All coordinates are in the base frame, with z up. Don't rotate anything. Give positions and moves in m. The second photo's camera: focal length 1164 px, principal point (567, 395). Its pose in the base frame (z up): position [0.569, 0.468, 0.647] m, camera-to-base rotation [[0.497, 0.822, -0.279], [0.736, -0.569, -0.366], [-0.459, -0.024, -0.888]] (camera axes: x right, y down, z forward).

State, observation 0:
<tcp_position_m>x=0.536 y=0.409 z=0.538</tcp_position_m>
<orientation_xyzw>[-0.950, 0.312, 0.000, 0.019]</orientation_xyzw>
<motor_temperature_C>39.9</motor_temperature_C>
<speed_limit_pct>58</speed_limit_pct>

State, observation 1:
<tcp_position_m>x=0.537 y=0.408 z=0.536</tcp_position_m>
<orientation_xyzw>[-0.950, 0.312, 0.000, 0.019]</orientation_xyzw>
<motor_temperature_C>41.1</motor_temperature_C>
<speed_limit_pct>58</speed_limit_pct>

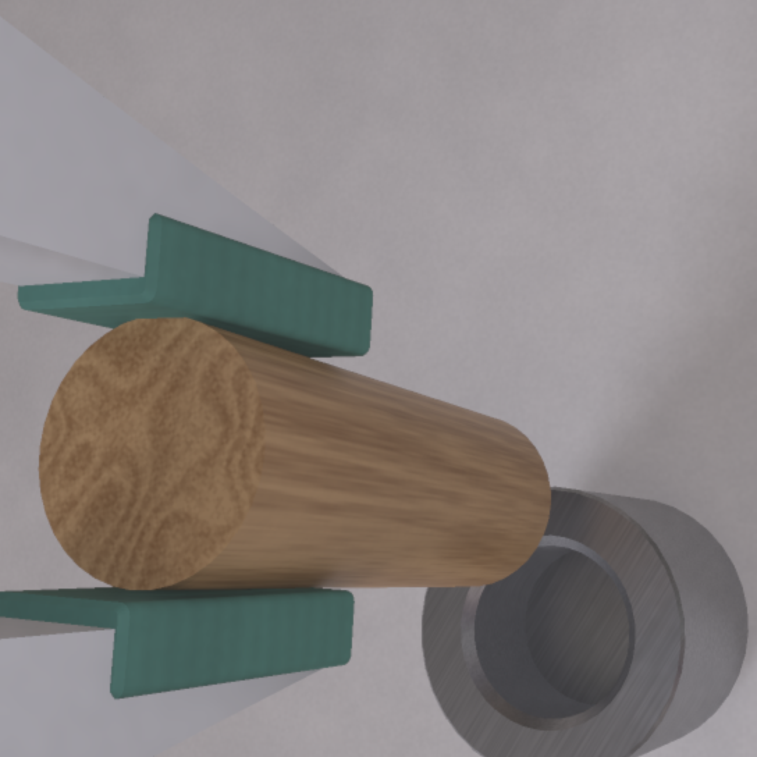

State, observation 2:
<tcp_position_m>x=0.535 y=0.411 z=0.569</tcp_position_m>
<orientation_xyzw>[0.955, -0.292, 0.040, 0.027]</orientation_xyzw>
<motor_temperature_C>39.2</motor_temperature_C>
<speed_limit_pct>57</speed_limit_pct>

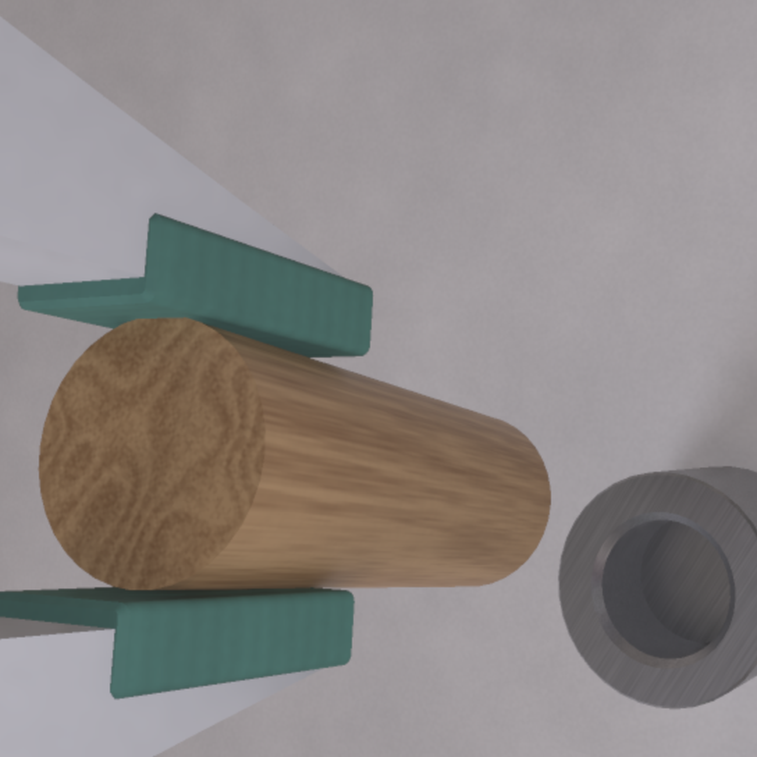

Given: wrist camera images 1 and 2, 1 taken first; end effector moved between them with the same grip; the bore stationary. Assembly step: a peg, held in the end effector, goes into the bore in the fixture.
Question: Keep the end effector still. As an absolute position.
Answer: x=0.535 y=0.411 z=0.569

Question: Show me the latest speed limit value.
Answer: 57%
